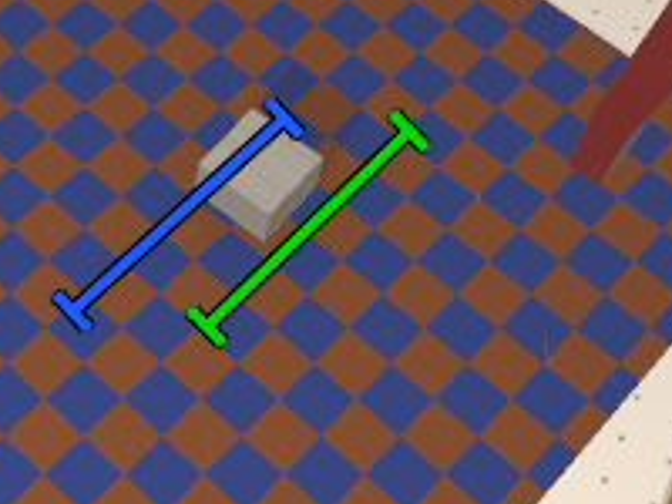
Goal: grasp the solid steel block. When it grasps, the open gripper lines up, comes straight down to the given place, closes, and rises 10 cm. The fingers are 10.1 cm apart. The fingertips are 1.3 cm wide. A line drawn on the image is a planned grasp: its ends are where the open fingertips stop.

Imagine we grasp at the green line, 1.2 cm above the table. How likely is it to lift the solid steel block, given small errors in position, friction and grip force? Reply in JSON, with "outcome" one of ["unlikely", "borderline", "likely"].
{"outcome": "unlikely"}
